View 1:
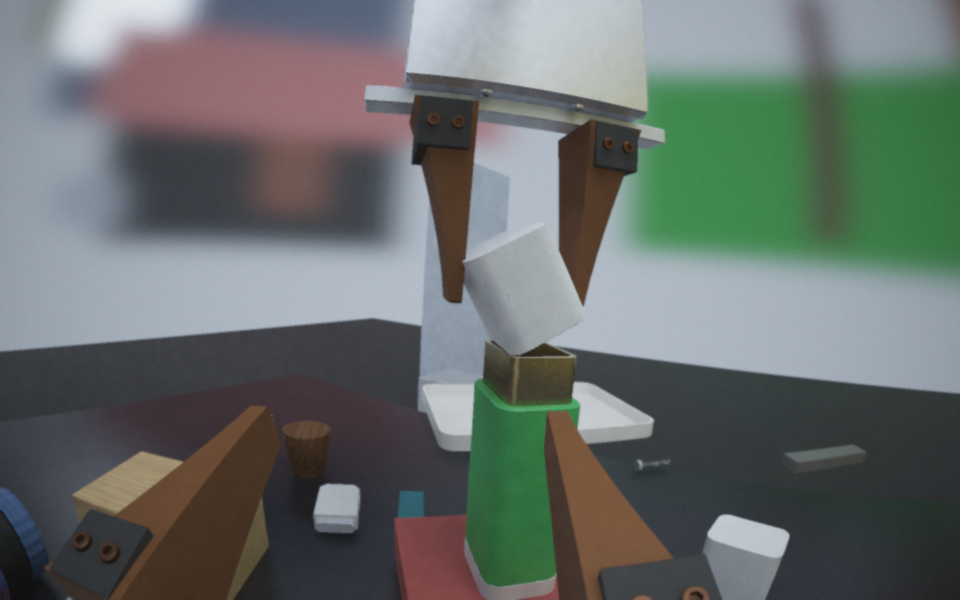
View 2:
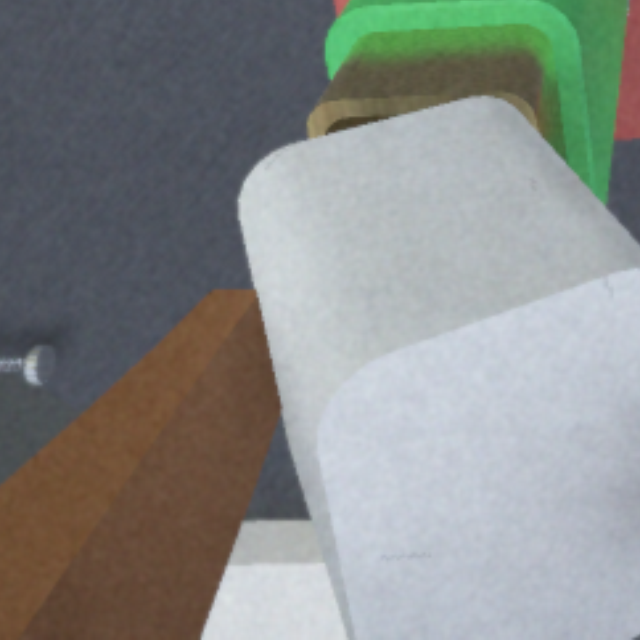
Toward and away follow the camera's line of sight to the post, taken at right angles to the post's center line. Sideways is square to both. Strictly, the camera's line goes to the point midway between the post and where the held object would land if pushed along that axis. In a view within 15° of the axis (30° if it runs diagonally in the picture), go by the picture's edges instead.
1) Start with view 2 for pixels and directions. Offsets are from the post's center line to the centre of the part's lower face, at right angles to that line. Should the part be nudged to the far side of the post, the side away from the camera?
No
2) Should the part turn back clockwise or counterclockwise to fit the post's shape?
counterclockwise
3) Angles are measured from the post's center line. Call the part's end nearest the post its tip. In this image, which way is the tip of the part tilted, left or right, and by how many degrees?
Left, 27 degrees
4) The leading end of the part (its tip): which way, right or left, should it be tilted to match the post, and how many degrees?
Right, 27°
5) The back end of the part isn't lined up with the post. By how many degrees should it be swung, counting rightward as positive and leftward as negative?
-27°
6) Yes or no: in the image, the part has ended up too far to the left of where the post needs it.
Yes
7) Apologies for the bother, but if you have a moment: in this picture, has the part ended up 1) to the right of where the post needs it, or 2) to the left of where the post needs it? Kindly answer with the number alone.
2
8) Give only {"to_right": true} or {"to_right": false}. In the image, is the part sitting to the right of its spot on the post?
{"to_right": false}
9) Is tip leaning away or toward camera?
away
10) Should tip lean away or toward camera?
toward
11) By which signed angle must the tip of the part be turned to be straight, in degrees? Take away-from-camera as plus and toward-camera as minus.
-13°
